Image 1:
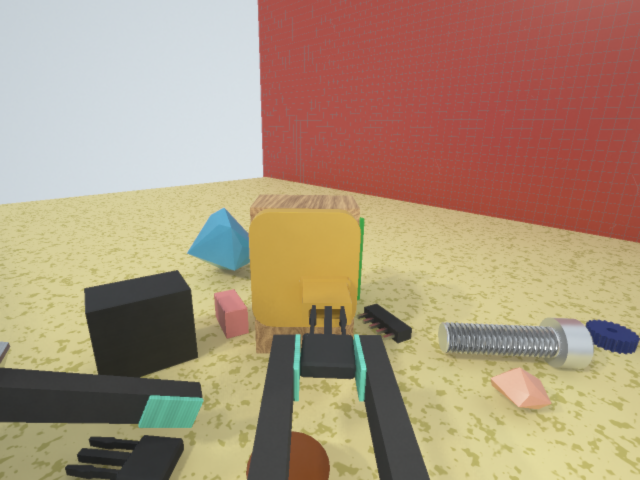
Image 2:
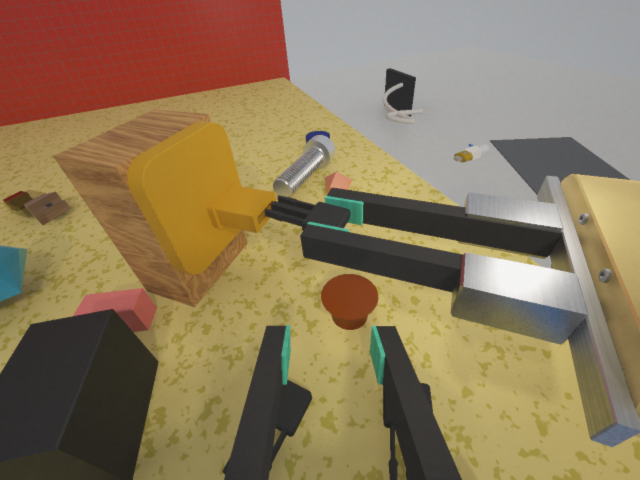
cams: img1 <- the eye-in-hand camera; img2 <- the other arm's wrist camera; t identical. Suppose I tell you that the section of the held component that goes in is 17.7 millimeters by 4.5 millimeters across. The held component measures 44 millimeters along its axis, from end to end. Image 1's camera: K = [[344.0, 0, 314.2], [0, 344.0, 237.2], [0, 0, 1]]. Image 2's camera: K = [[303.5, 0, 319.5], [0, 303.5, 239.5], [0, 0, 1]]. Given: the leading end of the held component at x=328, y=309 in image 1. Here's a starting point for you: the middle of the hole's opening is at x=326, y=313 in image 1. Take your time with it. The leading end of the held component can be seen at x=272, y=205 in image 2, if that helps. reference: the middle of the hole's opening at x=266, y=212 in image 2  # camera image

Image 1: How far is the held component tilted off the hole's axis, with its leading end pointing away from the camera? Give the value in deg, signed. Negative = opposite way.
-3
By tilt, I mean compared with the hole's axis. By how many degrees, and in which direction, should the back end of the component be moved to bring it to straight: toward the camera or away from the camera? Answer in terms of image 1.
3°, toward the camera
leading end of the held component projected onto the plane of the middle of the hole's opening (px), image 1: x=327, y=304
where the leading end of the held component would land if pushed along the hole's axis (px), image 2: x=264, y=203
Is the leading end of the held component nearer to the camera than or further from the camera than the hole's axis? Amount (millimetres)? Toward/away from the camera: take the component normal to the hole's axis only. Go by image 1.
5.6 mm nearer
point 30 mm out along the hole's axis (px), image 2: x=312, y=221
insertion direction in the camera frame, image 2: [-0.93, -0.20, 0.32]
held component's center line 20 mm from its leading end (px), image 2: x=303, y=214
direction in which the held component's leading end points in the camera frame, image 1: [0.04, -0.36, 0.93]
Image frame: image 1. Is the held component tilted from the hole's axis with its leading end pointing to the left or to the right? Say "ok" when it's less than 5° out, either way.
ok
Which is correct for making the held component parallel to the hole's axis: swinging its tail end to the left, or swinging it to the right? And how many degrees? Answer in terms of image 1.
3° right
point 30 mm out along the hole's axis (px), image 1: x=329, y=349
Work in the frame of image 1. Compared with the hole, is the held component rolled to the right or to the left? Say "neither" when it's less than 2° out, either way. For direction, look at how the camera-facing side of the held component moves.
neither
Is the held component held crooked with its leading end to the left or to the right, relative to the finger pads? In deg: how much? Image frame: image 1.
3° right
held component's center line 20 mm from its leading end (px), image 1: x=327, y=333
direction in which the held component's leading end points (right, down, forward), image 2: [-0.91, -0.27, 0.32]
